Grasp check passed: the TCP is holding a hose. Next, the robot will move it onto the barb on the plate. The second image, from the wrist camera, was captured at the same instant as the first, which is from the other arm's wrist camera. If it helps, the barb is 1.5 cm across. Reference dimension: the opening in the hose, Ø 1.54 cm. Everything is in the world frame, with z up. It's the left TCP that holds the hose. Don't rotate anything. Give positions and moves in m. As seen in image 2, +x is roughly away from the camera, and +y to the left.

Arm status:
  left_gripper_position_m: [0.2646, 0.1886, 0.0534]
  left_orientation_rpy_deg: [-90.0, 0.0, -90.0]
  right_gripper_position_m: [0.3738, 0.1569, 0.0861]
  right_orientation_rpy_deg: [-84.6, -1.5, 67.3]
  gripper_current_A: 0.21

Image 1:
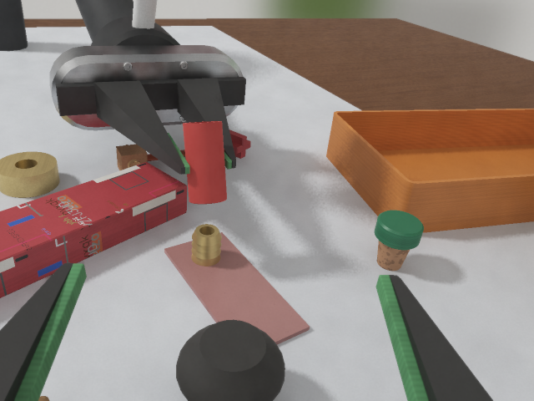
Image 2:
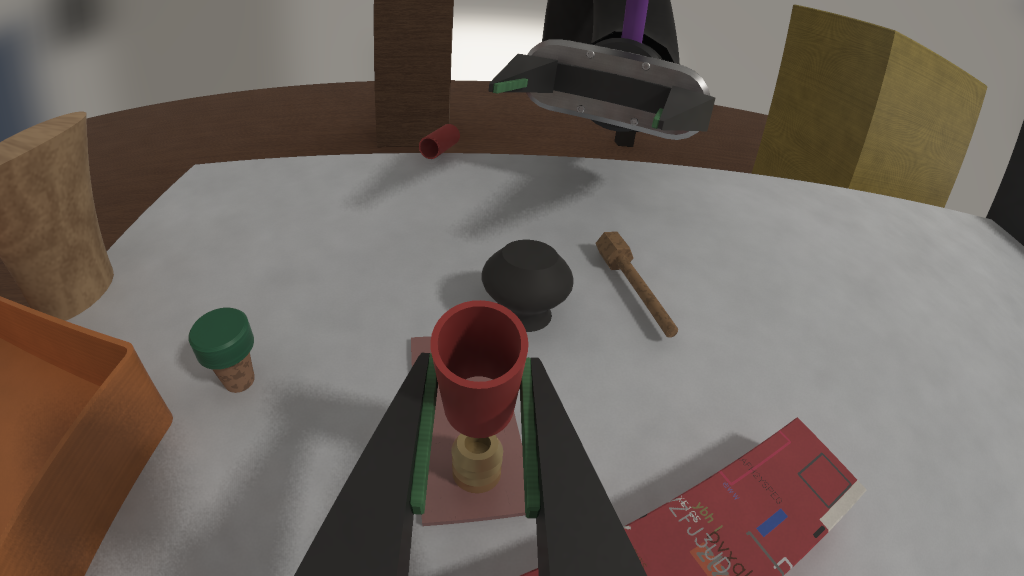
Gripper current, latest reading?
0.21 A

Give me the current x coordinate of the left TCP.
0.2646

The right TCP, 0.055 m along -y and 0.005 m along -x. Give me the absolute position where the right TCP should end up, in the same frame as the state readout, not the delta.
[0.3688, 0.1019, 0.0861]

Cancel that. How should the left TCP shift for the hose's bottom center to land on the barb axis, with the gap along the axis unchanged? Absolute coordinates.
[0.2646, 0.1886, 0.0534]
